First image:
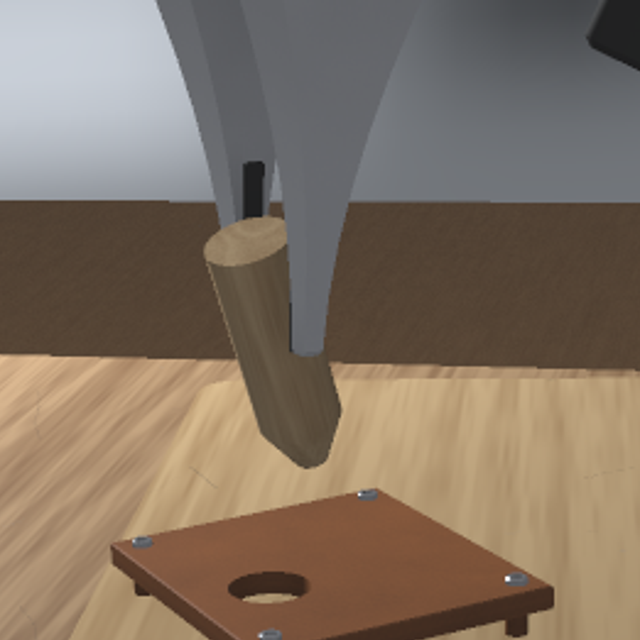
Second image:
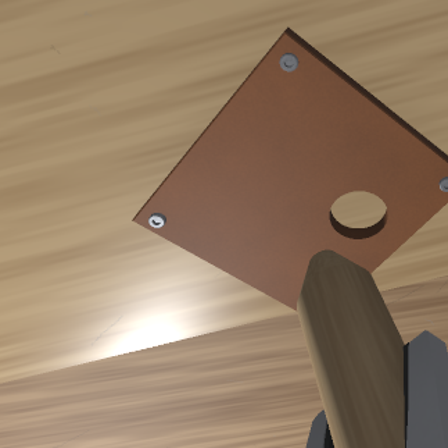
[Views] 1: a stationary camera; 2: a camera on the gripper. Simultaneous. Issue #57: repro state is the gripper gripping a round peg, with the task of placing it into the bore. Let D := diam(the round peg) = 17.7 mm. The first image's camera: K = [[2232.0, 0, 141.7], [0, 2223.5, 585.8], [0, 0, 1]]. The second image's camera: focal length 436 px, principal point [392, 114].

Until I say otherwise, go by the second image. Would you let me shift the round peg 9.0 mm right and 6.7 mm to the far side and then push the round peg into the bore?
Not yet. Tilt the round peg's tail end 20° left and 4° to the near side, pivoting on its tip. Then make that move, and guide it straight in.
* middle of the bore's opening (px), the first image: [269, 587]
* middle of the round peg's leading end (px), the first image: [312, 458]
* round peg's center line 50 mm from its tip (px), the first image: [252, 257]
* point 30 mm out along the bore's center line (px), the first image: [264, 453]
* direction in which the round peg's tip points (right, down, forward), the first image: [0.28, 0.76, 0.59]
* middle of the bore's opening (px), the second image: [358, 215]
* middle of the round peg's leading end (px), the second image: [323, 260]
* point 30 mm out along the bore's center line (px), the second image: [358, 292]
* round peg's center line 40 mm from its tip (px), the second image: [388, 434]
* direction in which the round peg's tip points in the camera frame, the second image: [-0.40, -0.46, 0.79]
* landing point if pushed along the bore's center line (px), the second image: [329, 196]
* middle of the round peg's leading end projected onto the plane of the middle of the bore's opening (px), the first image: [316, 576]
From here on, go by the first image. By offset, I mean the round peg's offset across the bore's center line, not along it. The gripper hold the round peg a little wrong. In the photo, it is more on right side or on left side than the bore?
Right side
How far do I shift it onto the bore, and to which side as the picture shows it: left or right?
9.9 mm to the left
